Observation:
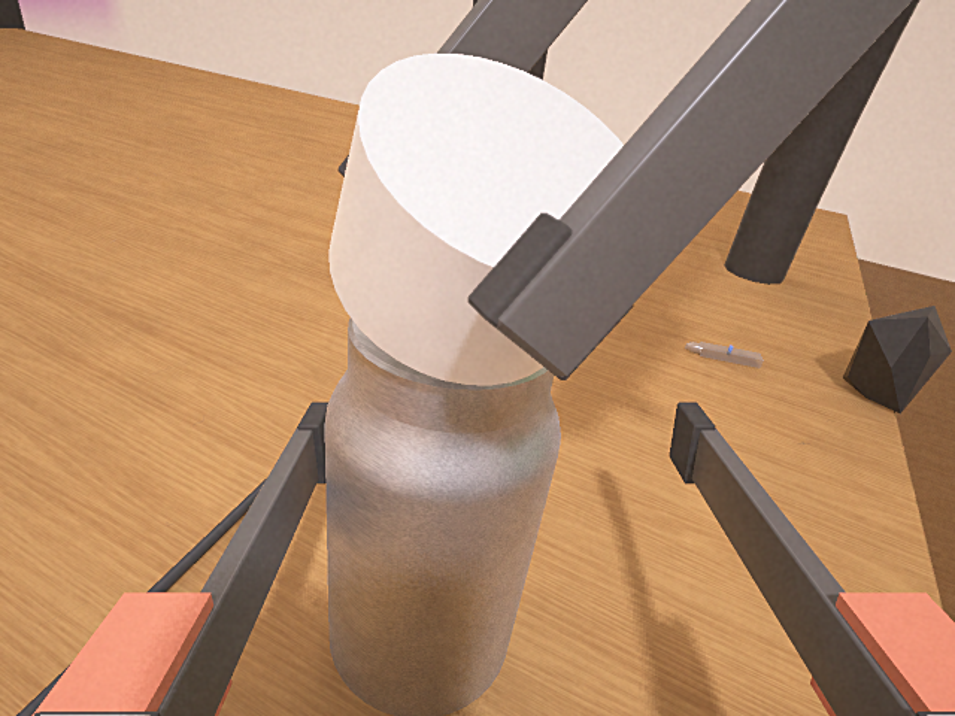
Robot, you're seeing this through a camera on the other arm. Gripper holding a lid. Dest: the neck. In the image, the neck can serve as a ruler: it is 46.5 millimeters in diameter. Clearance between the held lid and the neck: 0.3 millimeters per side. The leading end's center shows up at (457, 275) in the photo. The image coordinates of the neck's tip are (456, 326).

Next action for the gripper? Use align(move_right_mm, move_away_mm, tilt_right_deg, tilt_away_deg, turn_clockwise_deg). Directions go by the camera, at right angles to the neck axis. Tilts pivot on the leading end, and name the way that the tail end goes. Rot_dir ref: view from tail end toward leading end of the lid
align(1.0, 4.4, -14, 24, 0)
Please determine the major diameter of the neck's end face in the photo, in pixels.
204
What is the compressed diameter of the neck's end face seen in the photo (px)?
97
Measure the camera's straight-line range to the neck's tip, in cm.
12.7 cm
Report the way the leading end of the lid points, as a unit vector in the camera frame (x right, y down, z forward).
[-0.35, 0.50, 0.80]
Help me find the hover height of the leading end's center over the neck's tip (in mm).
13.7
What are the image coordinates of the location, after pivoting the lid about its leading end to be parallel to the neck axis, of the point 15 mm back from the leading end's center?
(465, 201)
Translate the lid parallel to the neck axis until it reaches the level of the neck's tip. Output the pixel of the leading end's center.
(450, 335)
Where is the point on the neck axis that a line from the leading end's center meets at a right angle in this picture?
(463, 267)
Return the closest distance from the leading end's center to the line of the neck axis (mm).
4.5
